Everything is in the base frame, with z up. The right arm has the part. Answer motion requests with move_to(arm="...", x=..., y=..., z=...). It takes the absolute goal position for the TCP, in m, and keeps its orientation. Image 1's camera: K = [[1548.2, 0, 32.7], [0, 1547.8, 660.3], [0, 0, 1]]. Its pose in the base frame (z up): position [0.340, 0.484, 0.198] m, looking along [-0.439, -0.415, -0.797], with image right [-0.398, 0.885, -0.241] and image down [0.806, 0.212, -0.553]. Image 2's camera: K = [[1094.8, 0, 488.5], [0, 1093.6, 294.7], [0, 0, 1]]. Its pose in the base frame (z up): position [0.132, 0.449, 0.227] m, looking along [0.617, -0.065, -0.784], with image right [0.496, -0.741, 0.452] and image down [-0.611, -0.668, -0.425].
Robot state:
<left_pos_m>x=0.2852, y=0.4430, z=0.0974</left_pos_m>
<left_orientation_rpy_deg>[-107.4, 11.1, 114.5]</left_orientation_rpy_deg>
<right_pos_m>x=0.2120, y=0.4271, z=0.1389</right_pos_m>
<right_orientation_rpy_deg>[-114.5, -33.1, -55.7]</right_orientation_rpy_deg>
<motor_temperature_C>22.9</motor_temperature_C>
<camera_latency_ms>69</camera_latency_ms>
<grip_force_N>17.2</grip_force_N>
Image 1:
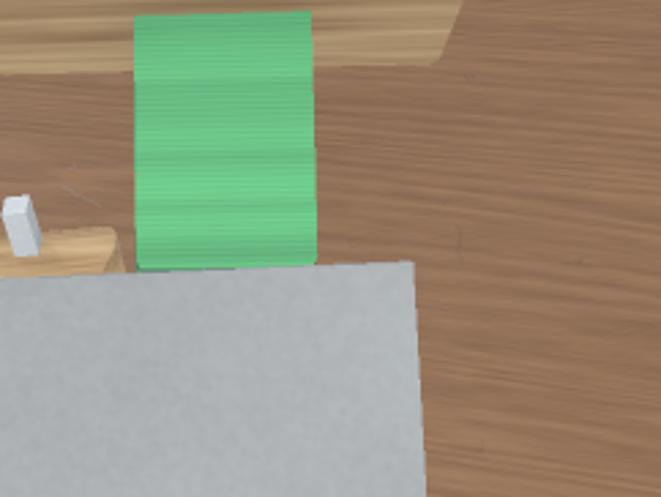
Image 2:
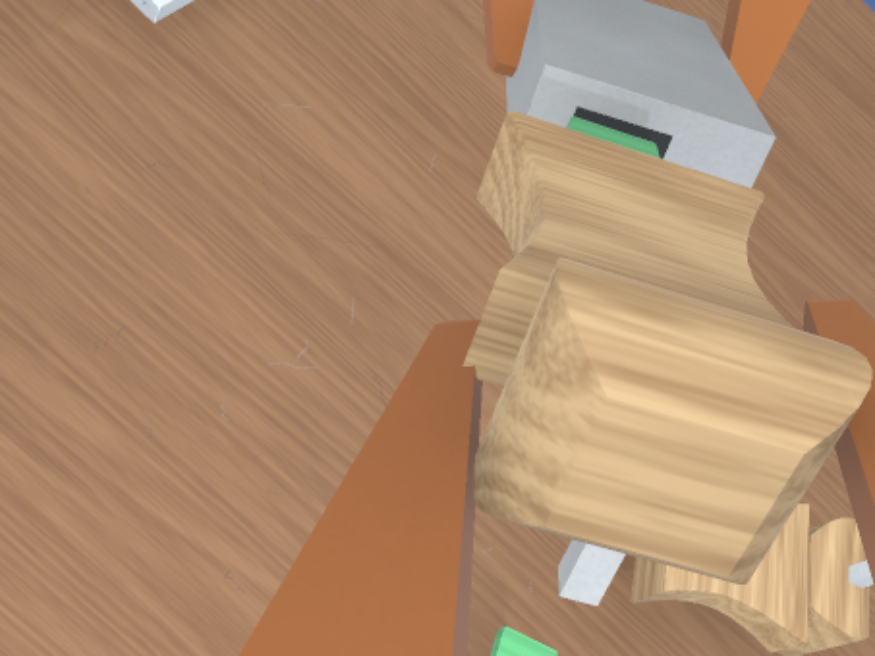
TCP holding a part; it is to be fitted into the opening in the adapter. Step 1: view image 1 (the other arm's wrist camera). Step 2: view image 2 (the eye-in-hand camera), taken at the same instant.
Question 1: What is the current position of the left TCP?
x=0.2852, y=0.4430, z=0.0974

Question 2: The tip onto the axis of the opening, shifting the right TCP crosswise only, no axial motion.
move_to(arm="right", x=0.2128, y=0.4255, z=0.1393)

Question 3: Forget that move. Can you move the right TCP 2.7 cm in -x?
move_to(arm="right", x=0.1850, y=0.4271, z=0.1389)
